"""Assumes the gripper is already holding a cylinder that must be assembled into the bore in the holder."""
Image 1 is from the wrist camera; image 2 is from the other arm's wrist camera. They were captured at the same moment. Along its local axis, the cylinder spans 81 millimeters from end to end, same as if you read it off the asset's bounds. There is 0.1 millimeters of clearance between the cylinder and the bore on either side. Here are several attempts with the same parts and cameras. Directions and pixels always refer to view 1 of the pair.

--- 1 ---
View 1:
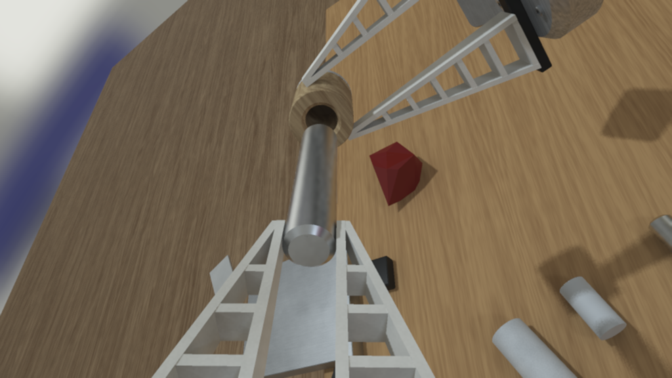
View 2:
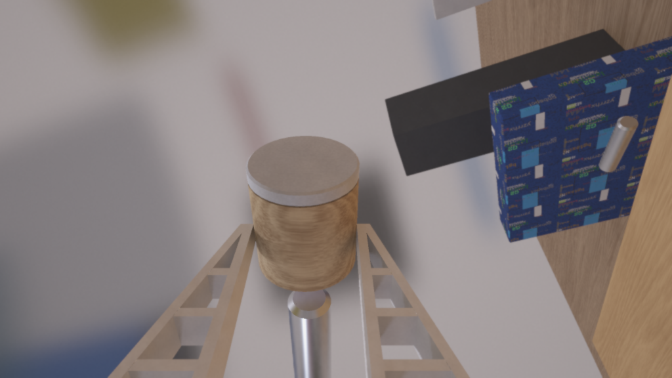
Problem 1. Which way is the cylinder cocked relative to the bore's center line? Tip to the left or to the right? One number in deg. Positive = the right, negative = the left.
0
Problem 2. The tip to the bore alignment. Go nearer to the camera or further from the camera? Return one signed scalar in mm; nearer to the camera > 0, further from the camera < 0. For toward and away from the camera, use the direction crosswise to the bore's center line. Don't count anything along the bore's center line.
0.0
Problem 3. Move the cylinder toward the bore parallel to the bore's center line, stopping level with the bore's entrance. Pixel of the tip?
(321, 121)

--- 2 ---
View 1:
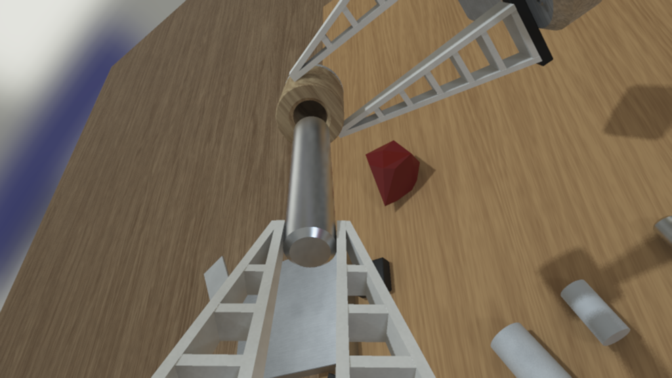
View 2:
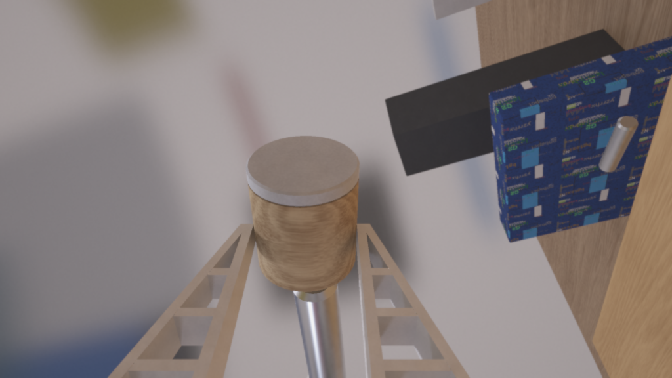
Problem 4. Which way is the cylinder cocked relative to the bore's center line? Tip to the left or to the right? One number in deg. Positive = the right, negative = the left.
-3
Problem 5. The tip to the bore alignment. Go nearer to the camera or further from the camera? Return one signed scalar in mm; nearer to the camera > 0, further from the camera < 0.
+1.3
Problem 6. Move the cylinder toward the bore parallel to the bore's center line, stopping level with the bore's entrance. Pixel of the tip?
(313, 121)

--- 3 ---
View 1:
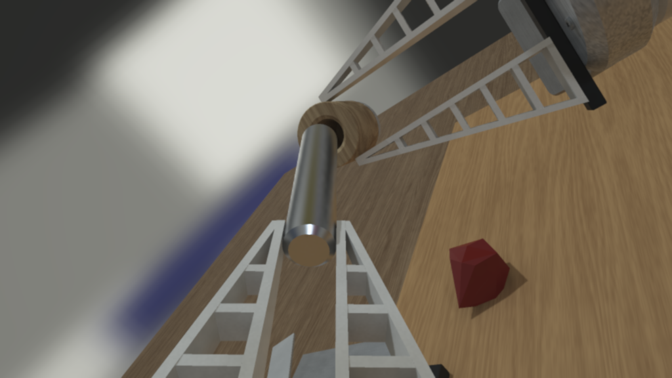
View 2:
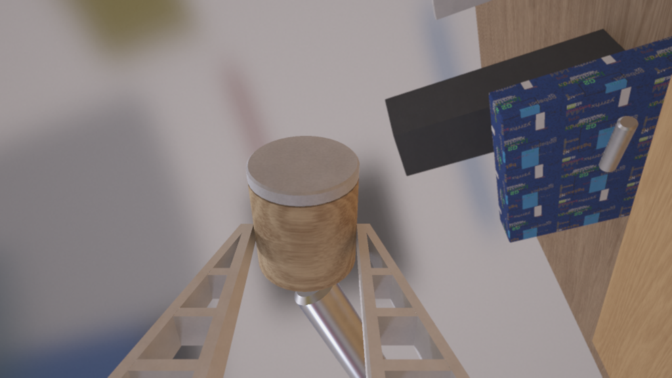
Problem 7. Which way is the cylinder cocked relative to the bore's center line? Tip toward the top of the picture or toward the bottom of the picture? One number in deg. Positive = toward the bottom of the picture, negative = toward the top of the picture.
-23
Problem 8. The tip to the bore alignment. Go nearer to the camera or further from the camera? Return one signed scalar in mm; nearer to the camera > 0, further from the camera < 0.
-1.7
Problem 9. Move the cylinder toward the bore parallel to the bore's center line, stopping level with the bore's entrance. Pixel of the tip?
(330, 136)

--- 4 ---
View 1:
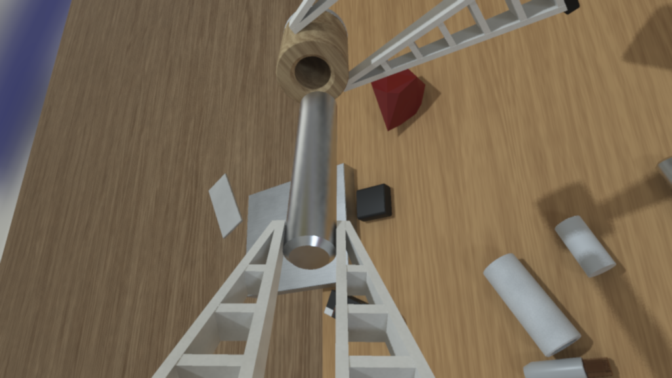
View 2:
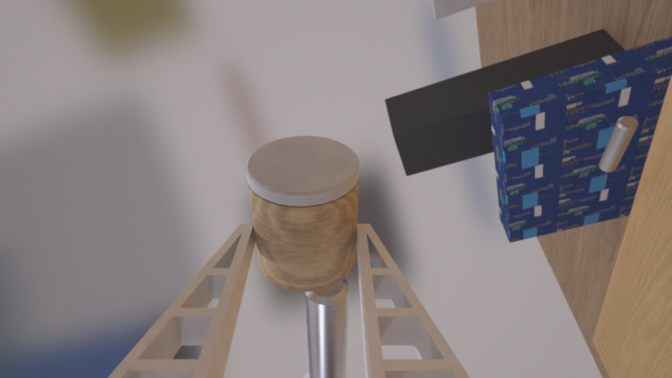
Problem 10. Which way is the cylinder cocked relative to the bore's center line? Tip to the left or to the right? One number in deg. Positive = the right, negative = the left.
0
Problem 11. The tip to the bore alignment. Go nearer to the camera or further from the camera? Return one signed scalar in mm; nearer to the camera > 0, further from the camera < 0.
+5.5
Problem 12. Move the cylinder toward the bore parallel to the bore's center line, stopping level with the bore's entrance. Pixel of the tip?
(319, 86)

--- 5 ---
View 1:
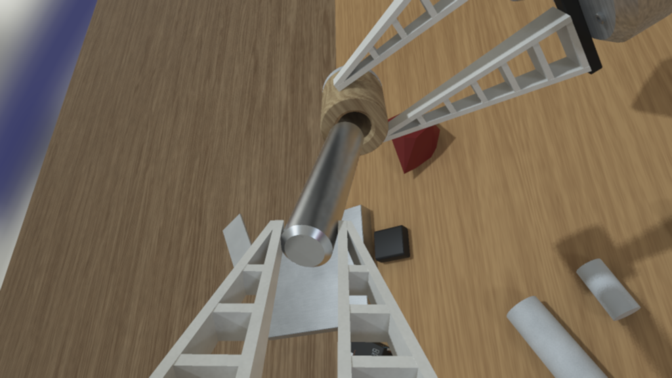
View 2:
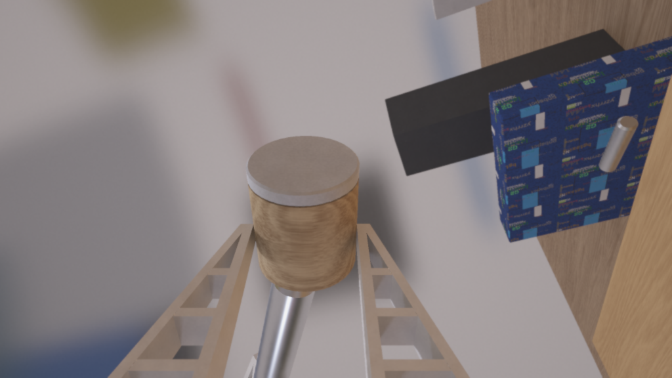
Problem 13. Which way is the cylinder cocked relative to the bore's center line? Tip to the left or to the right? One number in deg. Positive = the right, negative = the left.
+9
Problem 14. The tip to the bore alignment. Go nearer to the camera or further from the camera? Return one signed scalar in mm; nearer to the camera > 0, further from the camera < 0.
-2.9
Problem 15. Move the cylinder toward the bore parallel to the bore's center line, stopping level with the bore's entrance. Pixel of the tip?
(346, 123)
